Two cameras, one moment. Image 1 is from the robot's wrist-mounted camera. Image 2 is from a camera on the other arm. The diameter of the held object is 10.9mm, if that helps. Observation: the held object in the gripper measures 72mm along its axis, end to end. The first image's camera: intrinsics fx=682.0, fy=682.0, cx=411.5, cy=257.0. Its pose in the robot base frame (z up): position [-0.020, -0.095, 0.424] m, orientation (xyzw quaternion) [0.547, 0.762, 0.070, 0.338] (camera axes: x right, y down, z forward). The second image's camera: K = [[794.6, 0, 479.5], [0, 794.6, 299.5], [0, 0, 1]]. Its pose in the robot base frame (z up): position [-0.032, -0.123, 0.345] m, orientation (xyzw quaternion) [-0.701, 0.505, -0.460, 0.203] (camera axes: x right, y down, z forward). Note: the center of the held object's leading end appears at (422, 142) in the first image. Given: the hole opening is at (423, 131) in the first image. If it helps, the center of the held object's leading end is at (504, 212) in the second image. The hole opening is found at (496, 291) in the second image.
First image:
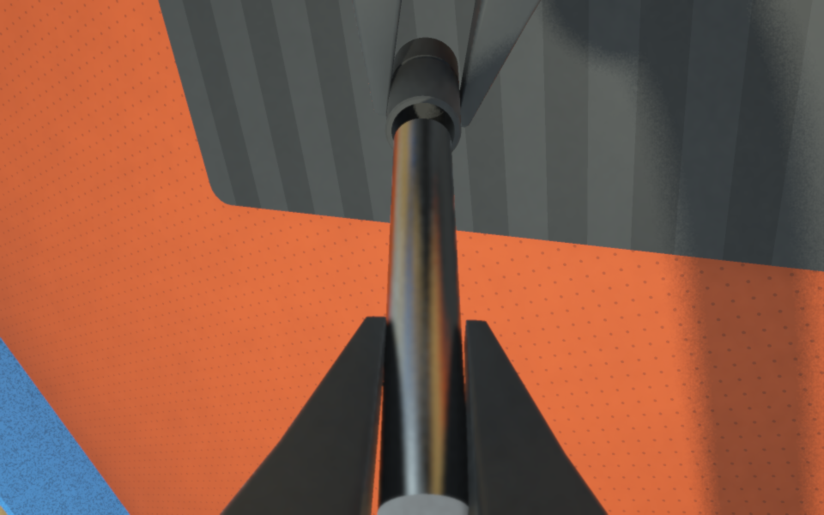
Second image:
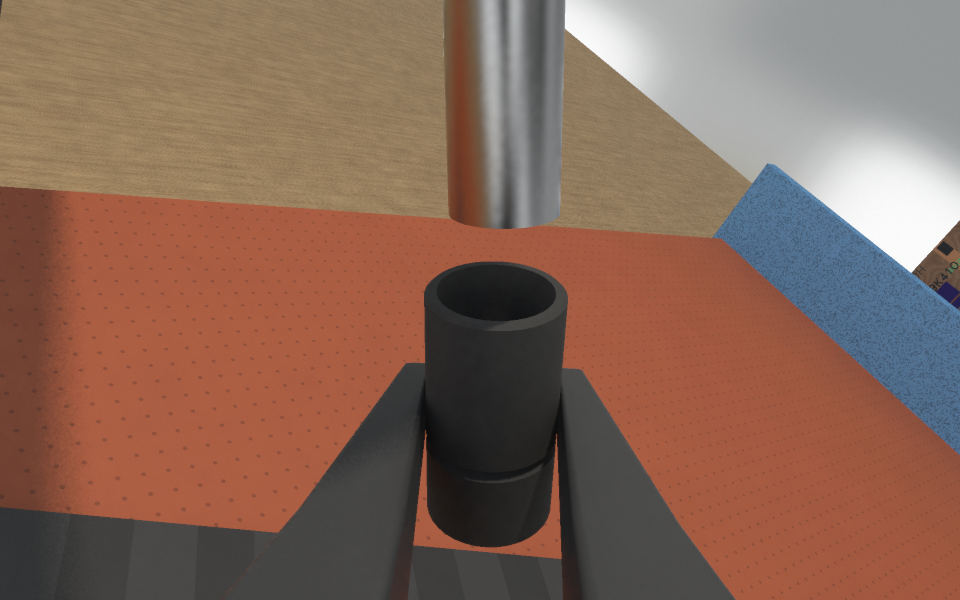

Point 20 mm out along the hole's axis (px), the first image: (421, 186)
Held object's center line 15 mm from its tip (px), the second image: (503, 52)
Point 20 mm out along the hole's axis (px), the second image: (502, 108)
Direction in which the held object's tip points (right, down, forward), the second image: [0.01, 0.92, 0.38]
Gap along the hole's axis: 1.1 cm
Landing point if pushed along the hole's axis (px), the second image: (500, 307)
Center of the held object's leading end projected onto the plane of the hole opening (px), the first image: (423, 115)
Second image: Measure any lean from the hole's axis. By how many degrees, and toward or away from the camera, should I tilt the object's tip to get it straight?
6 degrees, away from the camera.
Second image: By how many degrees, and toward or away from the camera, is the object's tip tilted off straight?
6 degrees, toward the camera.
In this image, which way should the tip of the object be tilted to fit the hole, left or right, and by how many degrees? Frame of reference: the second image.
Left, 2 degrees
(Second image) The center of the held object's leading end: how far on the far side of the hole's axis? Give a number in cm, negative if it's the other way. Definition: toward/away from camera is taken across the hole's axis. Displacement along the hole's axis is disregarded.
-0.4
